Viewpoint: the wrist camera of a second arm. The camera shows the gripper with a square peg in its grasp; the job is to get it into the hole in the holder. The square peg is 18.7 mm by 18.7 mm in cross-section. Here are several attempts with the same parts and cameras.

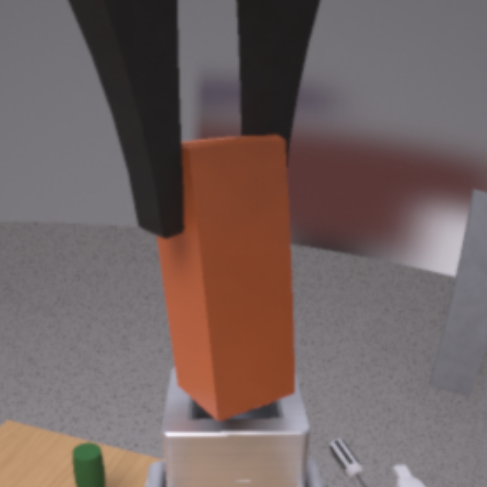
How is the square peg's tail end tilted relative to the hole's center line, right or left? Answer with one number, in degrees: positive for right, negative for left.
-4
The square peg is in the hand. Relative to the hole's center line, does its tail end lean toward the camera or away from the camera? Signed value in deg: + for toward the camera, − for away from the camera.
-2
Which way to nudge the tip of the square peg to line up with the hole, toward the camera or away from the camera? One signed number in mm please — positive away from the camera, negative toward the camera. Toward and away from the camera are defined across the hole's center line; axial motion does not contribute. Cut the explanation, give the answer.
+5.5
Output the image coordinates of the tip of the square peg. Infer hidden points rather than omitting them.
x=235, y=392

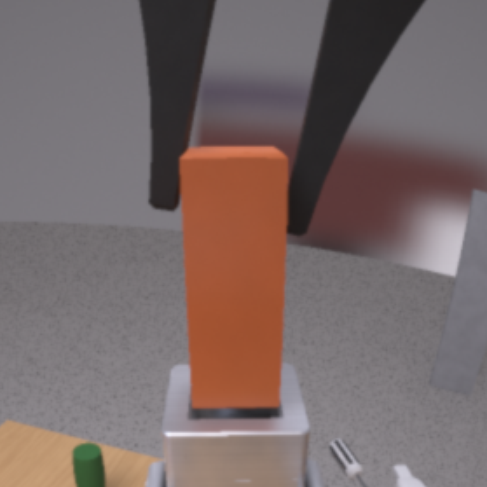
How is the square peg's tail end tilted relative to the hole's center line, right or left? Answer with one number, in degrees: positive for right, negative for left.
0
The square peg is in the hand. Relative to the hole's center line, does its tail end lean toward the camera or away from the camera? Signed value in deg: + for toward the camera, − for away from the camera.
0
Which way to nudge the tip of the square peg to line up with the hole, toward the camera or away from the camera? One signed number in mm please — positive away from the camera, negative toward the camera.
-0.2
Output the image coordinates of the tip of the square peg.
x=234, y=388

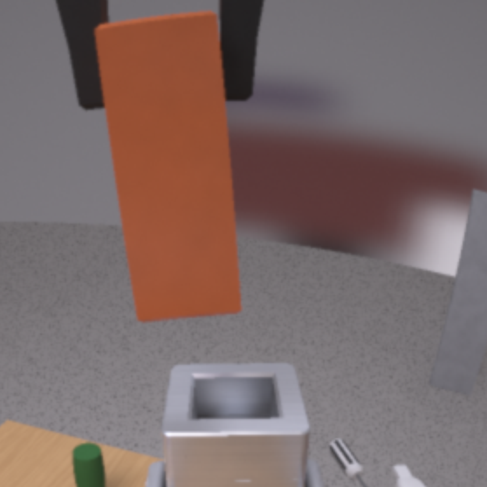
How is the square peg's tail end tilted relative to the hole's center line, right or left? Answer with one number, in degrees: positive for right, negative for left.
-4
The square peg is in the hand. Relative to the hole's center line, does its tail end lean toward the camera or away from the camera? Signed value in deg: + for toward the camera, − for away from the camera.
0
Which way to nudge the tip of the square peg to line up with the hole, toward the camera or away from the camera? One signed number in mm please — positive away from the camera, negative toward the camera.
+7.2
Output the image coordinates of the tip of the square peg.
x=190, y=301

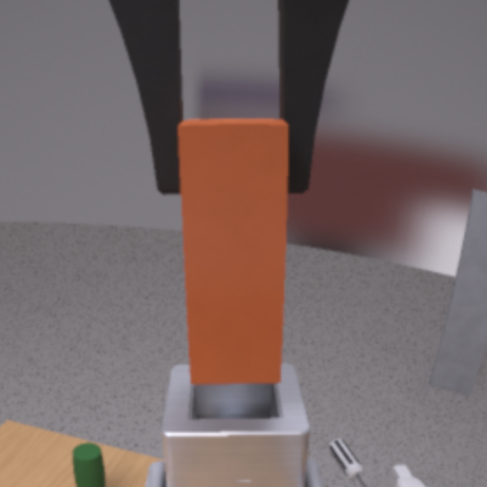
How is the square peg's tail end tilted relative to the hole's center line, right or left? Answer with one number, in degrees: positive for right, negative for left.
0
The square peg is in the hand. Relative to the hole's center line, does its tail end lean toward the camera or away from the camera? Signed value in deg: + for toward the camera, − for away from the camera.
0
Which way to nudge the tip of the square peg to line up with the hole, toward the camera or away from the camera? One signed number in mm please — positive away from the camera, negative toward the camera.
0.0
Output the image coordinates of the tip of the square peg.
x=234, y=365
